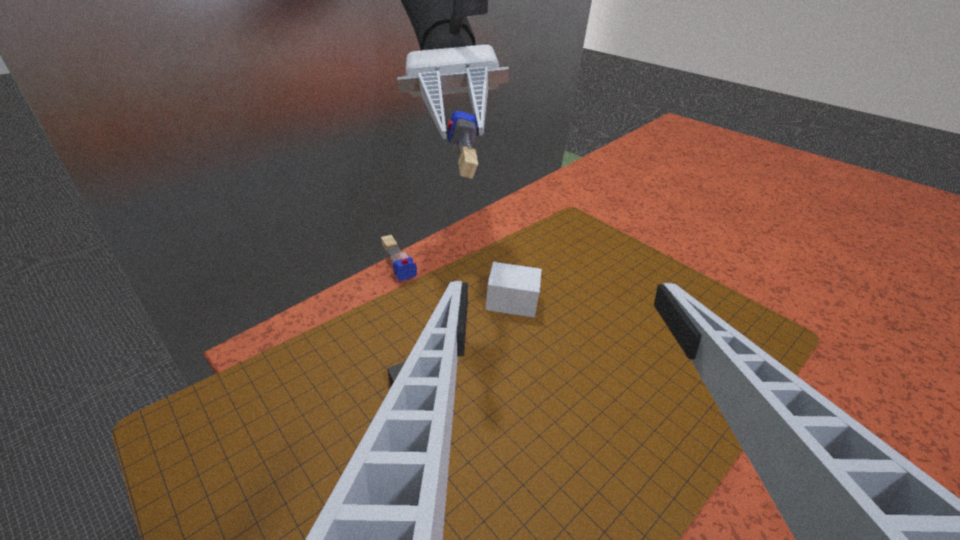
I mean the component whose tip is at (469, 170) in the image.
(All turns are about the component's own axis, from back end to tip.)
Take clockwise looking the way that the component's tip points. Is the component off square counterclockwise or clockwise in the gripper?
counterclockwise

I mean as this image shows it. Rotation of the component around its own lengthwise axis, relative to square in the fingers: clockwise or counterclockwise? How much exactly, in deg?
clockwise, 22 degrees

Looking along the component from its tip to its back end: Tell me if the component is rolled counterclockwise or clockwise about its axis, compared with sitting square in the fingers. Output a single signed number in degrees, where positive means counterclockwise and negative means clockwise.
-22
